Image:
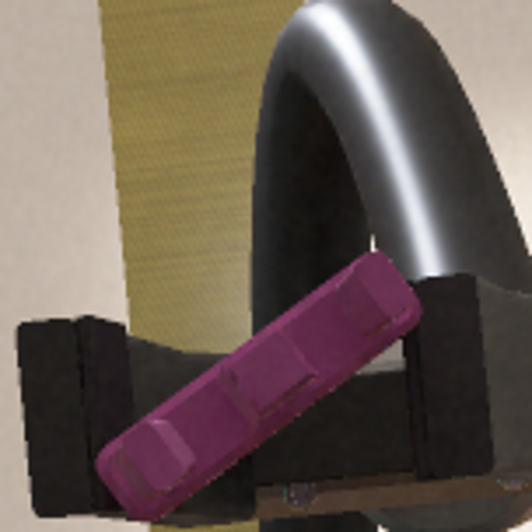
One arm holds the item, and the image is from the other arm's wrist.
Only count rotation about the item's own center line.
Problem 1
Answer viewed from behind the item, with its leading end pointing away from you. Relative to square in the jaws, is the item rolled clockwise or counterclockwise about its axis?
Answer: Clockwise

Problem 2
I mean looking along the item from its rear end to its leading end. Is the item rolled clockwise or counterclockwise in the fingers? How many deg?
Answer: Clockwise, 31°

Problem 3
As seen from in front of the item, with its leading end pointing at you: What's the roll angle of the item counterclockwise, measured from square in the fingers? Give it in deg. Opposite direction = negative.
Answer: 31

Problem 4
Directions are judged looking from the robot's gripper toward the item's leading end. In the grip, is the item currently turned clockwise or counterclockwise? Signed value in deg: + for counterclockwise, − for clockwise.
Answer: -31
